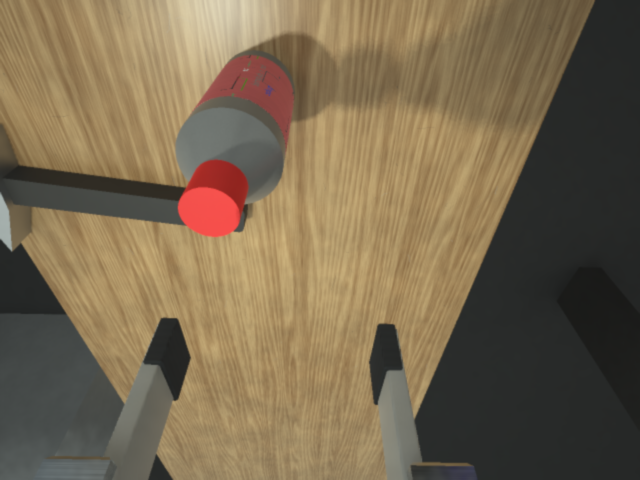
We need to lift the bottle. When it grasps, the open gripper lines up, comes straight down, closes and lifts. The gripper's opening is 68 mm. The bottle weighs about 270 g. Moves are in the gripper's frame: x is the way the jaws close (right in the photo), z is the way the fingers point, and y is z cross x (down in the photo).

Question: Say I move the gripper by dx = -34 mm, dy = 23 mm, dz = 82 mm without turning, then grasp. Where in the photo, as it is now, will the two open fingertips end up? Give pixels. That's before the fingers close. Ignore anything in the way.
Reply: (173, 239) and (292, 242)

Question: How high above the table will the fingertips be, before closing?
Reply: 146 mm

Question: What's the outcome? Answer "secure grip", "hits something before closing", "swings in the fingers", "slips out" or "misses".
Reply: misses
